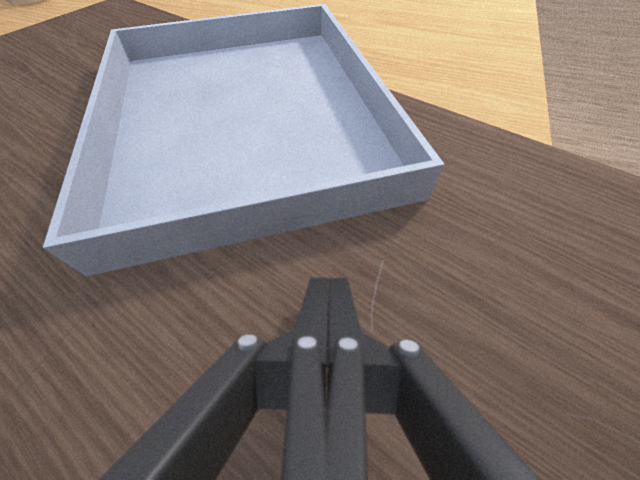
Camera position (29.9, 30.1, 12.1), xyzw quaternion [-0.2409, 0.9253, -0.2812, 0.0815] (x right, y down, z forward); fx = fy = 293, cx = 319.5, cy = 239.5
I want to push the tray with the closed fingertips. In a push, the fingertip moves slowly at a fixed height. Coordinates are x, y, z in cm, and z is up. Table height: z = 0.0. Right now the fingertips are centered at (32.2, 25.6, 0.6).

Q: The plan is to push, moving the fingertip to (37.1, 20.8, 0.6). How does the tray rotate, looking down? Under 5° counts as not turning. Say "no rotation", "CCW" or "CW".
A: no rotation

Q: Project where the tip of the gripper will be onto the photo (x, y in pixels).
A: (292, 181)

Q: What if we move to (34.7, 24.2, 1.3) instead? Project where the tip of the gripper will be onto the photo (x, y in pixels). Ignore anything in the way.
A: (296, 236)

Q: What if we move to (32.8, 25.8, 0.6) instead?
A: (314, 290)
